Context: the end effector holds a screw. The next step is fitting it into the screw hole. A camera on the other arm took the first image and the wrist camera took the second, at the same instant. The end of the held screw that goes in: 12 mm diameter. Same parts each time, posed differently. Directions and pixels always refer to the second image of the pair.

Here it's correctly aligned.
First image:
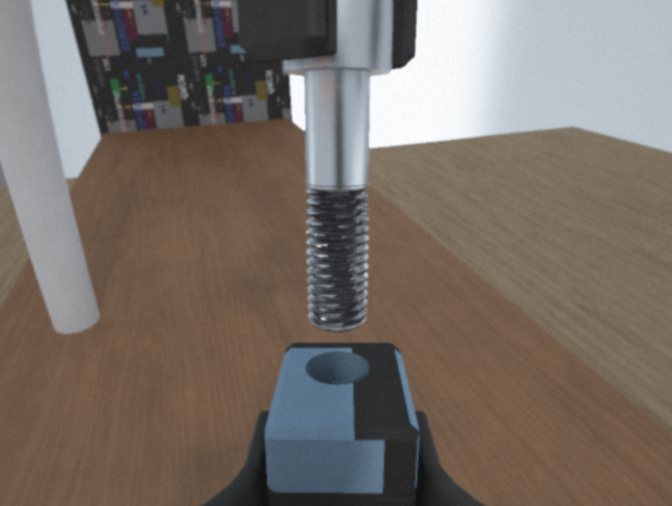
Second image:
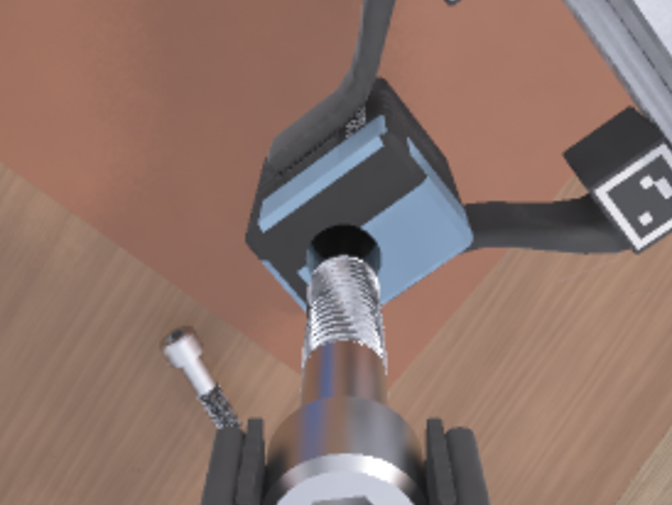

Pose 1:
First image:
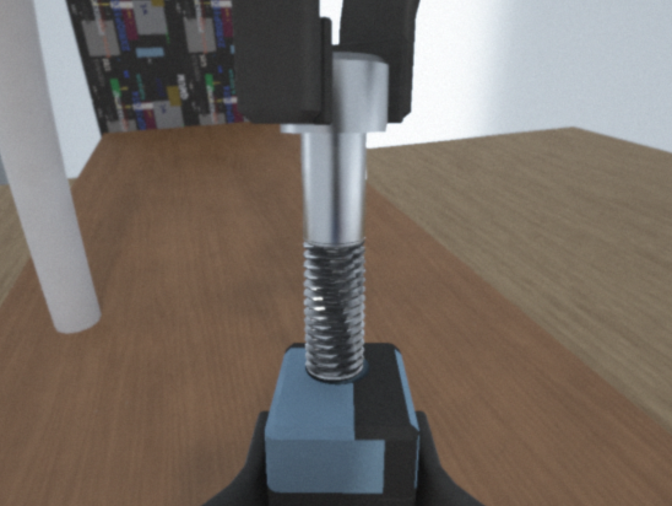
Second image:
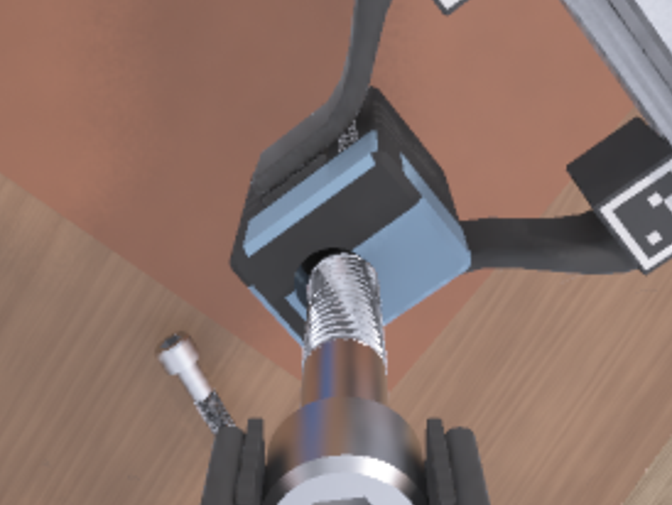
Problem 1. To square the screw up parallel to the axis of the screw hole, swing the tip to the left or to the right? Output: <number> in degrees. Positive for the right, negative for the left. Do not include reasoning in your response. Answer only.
0

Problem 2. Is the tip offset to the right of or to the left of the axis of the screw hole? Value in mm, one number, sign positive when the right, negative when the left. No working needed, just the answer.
2

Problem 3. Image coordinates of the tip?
(343,284)

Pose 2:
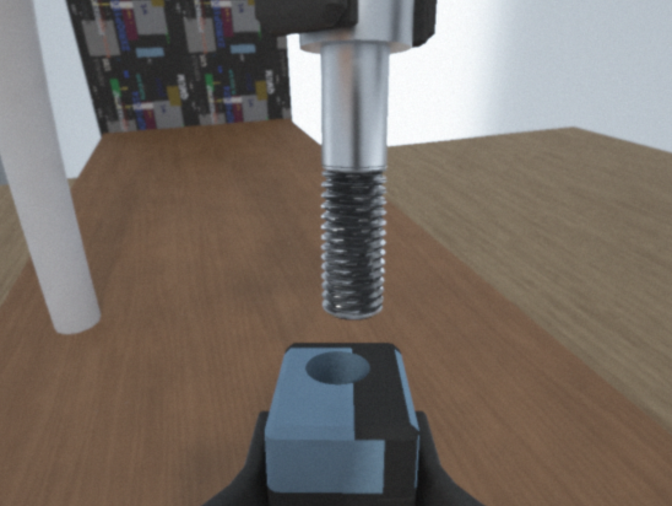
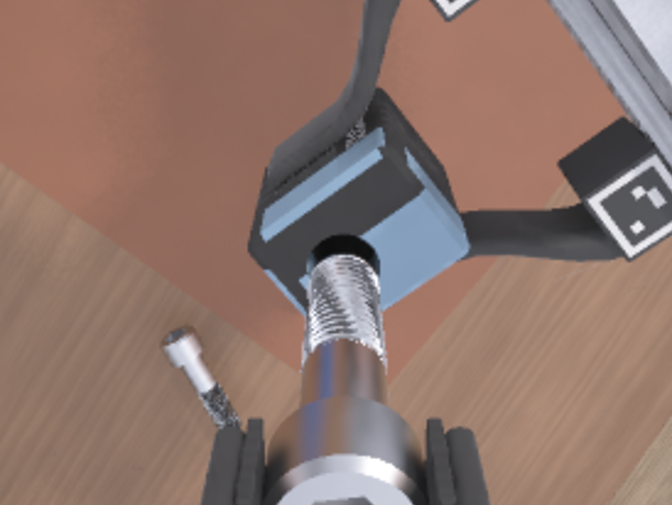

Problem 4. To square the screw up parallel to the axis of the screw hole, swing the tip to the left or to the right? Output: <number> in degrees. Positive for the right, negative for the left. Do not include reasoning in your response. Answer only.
0

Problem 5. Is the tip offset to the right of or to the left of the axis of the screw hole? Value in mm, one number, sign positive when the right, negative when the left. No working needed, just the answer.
0

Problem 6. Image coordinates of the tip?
(343,285)

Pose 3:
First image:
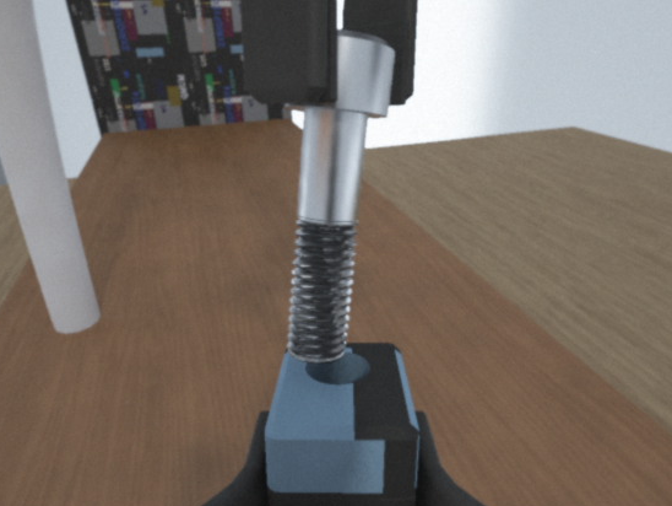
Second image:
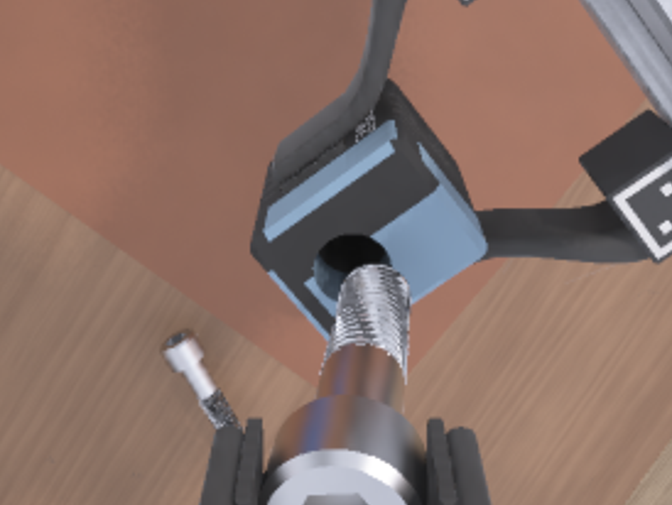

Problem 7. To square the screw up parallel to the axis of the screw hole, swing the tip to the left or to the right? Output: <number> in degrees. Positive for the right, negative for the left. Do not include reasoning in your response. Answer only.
-6

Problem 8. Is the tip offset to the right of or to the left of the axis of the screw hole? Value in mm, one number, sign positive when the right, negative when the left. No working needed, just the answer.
4

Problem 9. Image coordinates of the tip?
(376,294)

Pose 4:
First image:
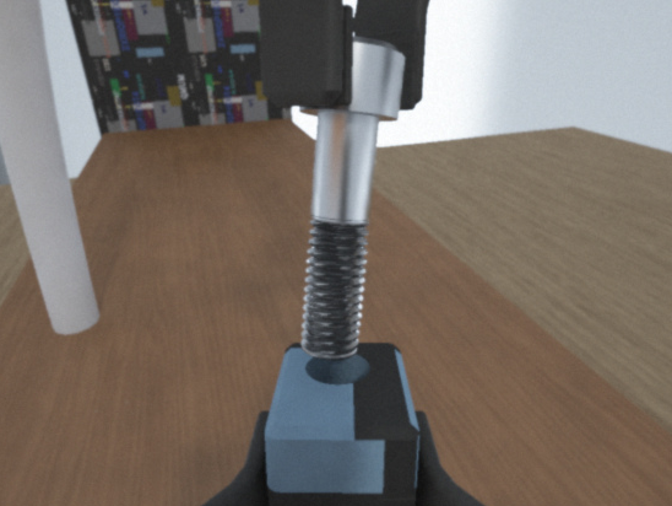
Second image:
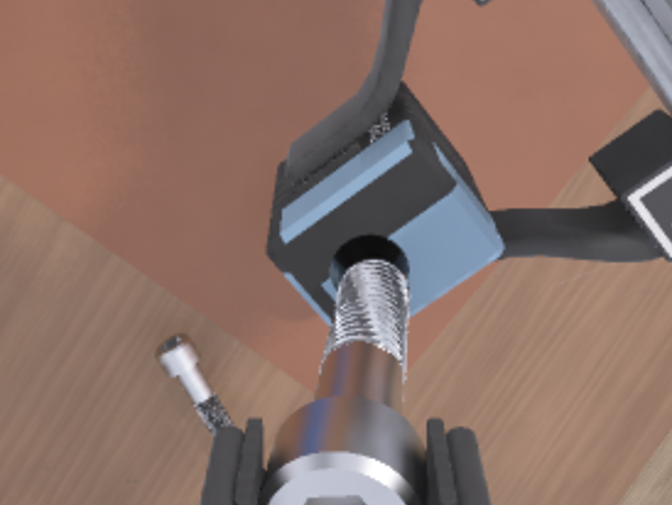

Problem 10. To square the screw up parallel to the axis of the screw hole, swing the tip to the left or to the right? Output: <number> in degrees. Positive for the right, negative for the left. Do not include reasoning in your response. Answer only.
-7

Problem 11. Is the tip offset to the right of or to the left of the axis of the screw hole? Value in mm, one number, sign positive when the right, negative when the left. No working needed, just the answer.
0

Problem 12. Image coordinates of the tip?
(374,290)
